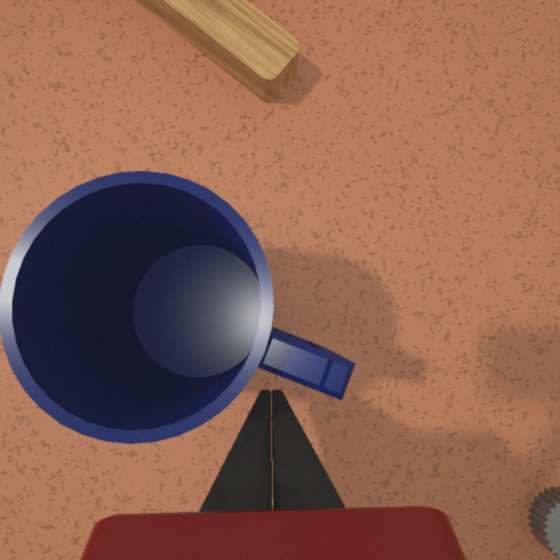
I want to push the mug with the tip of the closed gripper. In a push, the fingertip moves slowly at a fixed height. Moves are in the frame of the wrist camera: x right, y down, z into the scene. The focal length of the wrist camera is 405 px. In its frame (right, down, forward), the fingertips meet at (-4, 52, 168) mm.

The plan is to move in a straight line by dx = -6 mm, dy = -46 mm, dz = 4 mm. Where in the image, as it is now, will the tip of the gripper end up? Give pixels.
(256, 293)

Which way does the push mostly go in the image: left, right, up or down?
up

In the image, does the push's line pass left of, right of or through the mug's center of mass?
Right of it

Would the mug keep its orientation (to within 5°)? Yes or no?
No
